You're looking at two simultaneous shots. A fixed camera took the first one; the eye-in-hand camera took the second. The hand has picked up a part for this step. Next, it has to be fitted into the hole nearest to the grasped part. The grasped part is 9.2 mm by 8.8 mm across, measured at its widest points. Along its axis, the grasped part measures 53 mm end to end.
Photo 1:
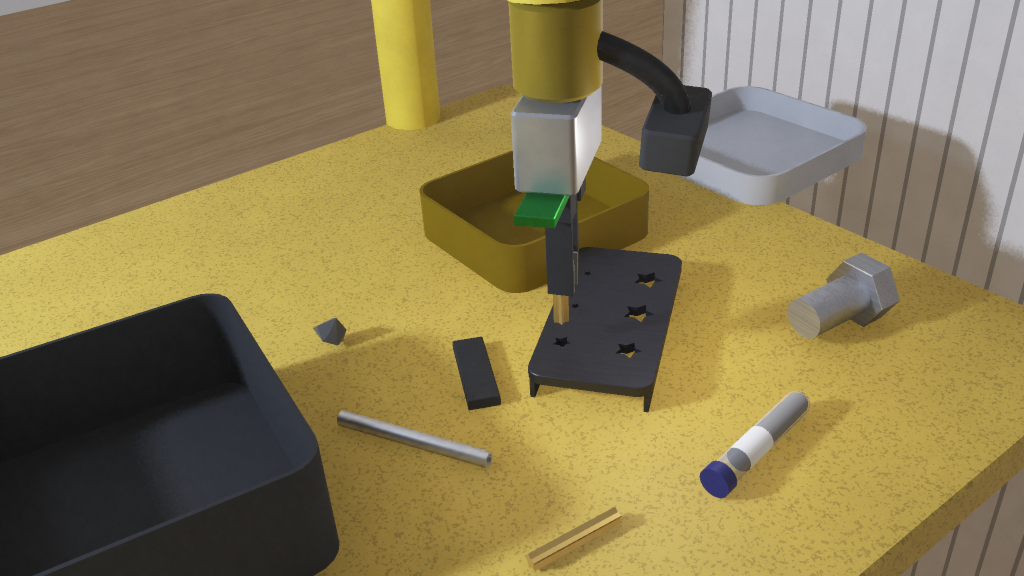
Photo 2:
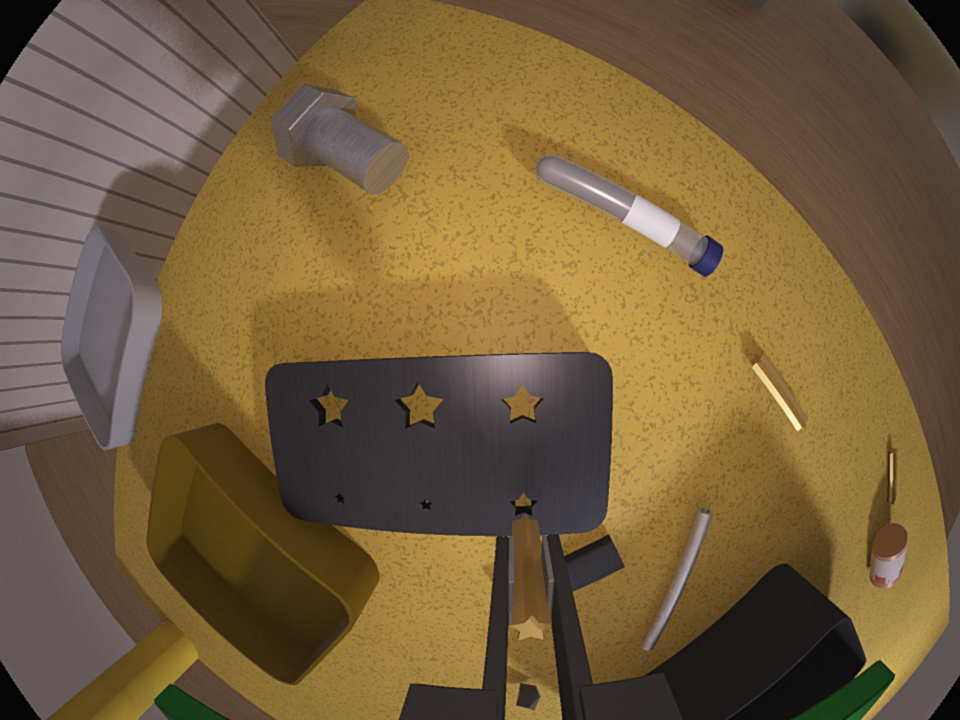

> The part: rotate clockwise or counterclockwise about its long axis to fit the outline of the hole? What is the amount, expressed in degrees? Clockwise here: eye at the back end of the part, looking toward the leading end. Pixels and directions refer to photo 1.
0°
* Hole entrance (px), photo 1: [561, 342]
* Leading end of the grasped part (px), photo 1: [561, 320]
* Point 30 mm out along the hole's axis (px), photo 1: [560, 301]
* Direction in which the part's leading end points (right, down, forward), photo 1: [0.05, 0.84, 0.55]
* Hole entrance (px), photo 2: [523, 505]
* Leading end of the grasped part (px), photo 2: [525, 524]
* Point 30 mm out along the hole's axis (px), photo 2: [526, 544]
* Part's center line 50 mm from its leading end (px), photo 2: [530, 619]
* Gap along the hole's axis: 16.1 mm
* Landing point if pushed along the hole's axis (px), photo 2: [523, 505]
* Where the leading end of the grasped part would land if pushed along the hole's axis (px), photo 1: [561, 342]
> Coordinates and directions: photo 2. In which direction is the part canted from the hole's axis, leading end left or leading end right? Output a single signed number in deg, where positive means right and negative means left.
0
